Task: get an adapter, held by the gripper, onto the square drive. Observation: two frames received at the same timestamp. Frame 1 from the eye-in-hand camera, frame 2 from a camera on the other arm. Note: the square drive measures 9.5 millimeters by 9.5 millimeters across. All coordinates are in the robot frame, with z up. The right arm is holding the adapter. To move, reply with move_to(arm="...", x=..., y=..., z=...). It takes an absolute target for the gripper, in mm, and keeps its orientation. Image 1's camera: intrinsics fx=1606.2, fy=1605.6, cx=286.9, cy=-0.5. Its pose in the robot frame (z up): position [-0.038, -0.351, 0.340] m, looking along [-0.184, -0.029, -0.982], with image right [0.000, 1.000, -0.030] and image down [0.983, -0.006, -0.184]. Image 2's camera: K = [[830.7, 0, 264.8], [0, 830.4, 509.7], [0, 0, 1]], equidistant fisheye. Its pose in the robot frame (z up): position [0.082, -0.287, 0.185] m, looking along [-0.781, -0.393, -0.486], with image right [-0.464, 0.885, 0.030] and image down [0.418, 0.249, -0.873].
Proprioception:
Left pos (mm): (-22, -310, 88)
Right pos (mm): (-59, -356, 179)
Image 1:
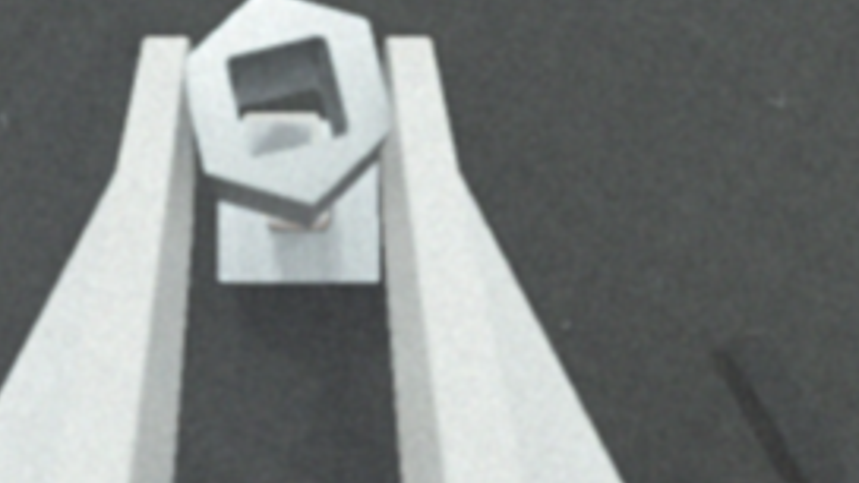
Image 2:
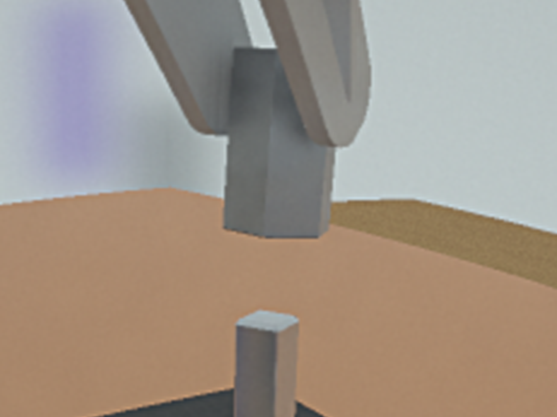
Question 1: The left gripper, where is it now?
(-22, -310, 88)

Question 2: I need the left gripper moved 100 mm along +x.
move_to(arm="left", x=78, y=-310, z=88)
